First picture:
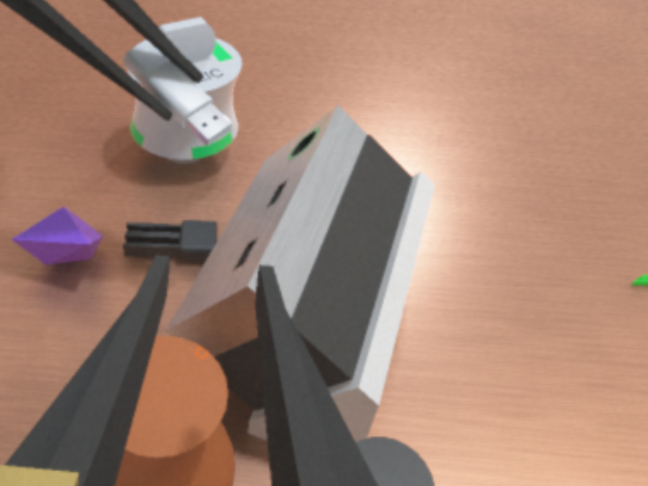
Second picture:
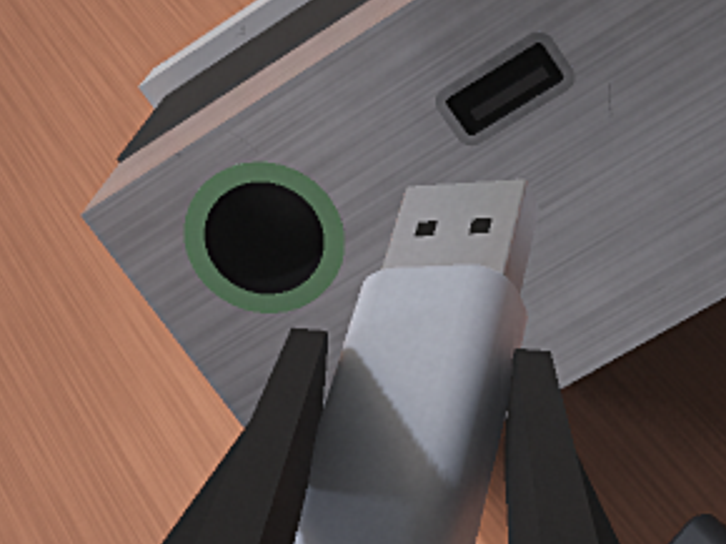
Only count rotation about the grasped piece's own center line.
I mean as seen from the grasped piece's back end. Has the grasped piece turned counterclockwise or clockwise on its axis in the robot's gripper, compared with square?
Counterclockwise
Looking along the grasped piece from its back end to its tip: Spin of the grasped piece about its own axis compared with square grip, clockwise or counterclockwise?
Counterclockwise
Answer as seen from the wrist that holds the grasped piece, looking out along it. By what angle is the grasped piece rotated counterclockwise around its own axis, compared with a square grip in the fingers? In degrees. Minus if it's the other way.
22
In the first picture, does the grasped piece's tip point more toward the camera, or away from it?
Toward
